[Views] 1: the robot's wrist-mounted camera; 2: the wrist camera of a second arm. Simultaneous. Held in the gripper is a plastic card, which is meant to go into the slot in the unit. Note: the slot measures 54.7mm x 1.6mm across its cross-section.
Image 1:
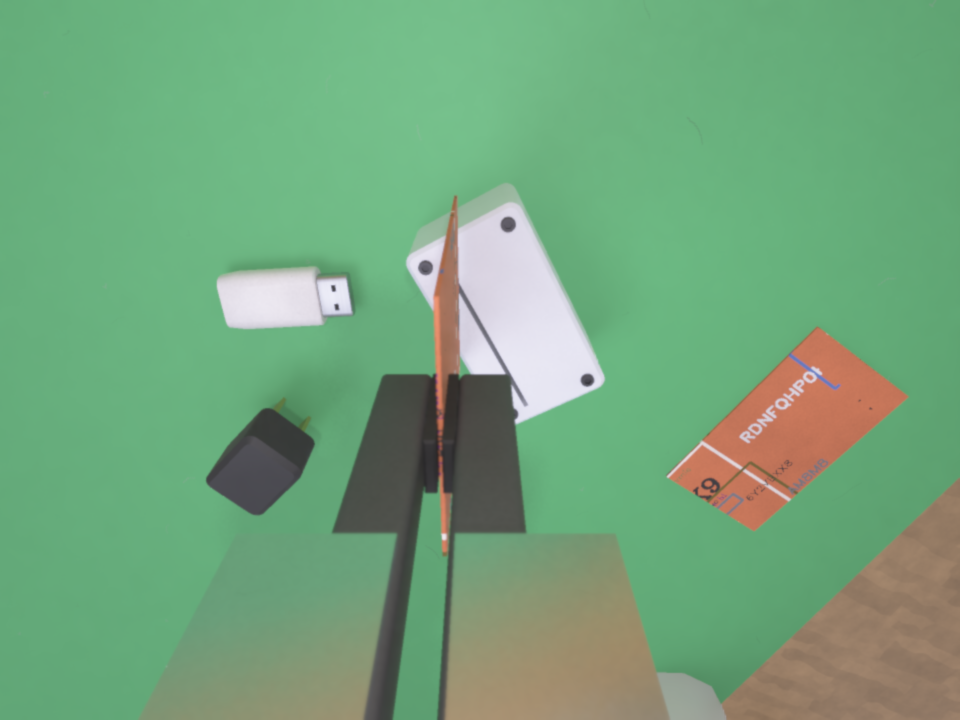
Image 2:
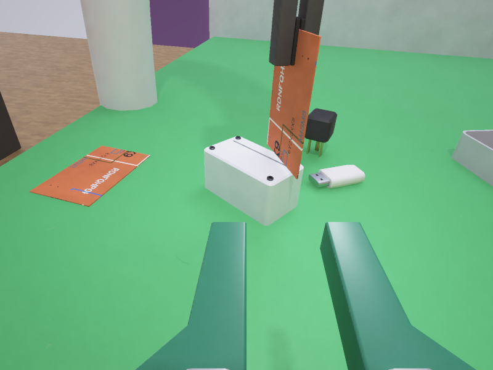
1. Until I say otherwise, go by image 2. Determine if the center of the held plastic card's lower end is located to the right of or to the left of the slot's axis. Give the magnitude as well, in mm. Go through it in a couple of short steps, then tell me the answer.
Tip at [280, 160], slot at [257, 152]
Gap along the axis ≈ 3.0 mm
Pushed straight in, it lands at [280, 163]
Its miss has a component of 23.5 px right
Scale that way ≈ 1.34 px/mm
Offset = 23.5 / 1.34 = 17.5 mm
Final answer: right, 17.5 mm
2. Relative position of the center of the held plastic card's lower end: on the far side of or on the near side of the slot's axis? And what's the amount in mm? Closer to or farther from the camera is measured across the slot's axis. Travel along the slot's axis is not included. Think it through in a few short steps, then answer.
Image 2: tip at [280, 160], slot at [257, 152]
Image 1: tip at [457, 285], slot at [489, 341]
Let g be the gap along the axis, d the offset away from image 2's camera, and s the offset to the right in image 2
s ≈ 17.6 mm
In image 2 it looks -4.3 mm out along the axis: 0.89 g + 0.46 d - 0.02 s = -4.3
In image 1 it looks -17.7 mm out along the axis: 0.41 g + 0.82 d - 0.41 s = -17.7
Solving: g = 2.9 mm, d = -14.2 mm
Final answer: near side, 14.2 mm
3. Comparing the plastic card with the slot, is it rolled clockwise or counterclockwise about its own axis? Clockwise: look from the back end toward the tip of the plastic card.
clockwise
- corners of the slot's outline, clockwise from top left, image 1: [447, 273], [452, 271], [527, 403], [523, 405]
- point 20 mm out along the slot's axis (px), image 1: [490, 369]
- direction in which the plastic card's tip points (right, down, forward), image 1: [0.00, -0.43, 0.90]
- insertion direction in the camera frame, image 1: [0.00, -0.43, 0.90]
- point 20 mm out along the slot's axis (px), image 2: [259, 128]
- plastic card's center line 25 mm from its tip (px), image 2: [284, 127]
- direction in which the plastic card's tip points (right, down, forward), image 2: [-0.05, 0.84, 0.55]
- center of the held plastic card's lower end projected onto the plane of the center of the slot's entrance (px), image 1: [457, 282]
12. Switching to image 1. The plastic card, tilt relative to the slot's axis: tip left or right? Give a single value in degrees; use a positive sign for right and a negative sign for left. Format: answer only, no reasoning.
0
